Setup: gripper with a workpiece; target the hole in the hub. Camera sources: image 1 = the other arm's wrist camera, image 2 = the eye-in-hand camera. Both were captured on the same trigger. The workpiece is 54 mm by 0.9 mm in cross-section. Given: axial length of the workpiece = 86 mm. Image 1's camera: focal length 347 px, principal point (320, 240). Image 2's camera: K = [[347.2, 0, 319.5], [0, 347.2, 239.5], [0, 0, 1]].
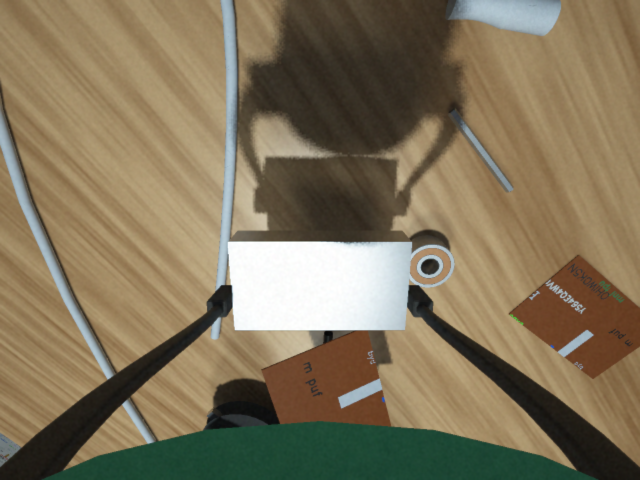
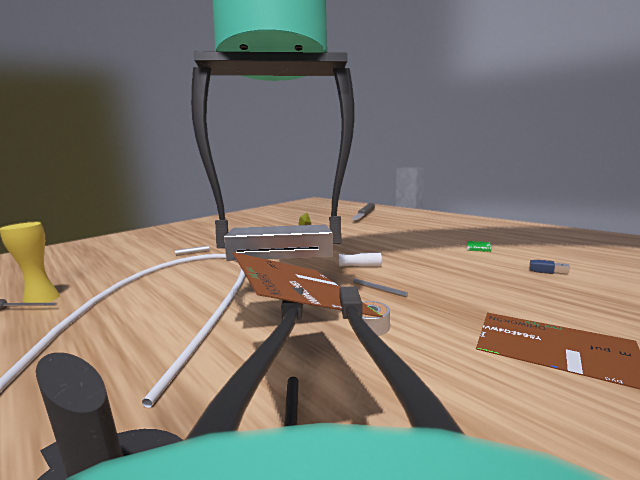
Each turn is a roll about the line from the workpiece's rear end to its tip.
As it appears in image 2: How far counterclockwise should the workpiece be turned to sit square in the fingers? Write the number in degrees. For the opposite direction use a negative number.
17.8
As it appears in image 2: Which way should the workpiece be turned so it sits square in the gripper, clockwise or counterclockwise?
counterclockwise
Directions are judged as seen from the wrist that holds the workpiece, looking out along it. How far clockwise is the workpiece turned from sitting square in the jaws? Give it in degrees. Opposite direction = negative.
17.8
